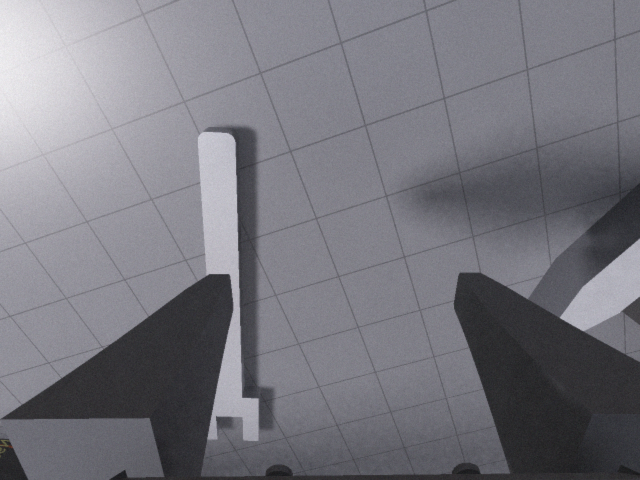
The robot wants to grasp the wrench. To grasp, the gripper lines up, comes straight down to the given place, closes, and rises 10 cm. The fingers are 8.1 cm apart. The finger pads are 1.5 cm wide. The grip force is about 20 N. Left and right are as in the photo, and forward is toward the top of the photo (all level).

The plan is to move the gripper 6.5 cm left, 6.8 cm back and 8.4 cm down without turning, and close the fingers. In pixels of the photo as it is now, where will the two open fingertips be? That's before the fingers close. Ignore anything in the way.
[156, 308] and [292, 307]

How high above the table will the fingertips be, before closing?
0.6 cm

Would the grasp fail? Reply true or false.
false

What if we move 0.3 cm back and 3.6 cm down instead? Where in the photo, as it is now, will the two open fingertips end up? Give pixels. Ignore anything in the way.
[246, 250] and [431, 248]

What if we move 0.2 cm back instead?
[232, 296] and [455, 294]

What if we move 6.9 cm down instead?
[254, 213] and [416, 212]

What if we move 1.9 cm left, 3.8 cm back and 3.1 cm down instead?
[210, 322] and [385, 321]
